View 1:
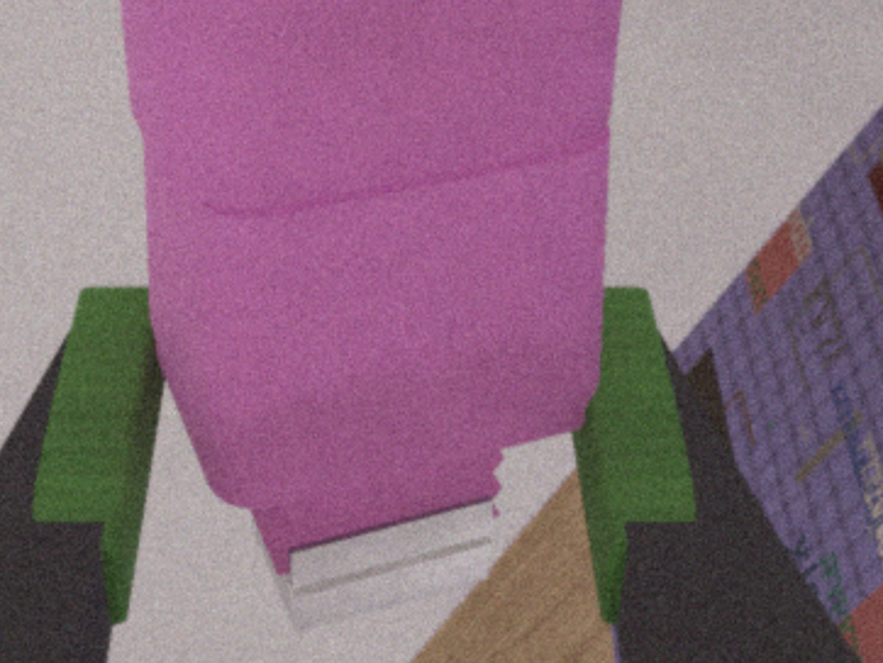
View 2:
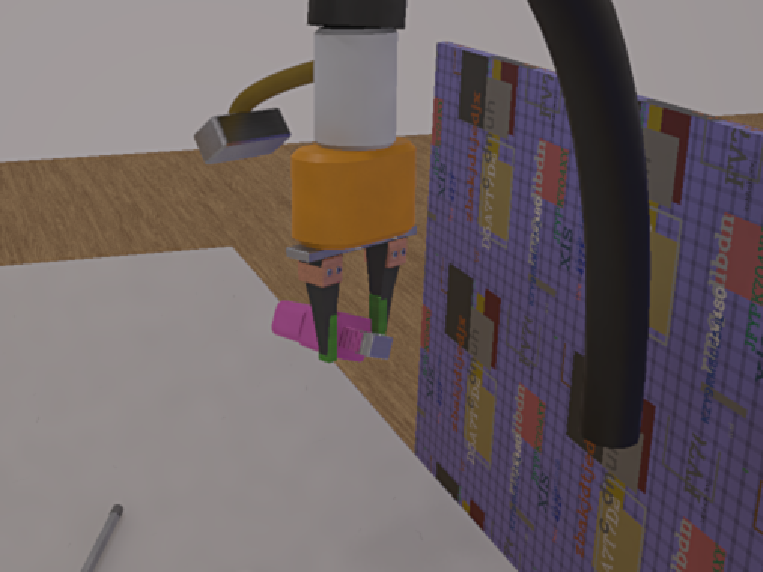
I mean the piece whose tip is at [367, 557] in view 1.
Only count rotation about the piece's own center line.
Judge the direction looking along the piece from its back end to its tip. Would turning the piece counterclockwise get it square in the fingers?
No
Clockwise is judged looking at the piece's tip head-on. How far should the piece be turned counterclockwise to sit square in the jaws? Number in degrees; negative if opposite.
20
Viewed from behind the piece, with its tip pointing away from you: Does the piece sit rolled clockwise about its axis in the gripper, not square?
No
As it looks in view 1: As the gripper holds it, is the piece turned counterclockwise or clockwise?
Counterclockwise
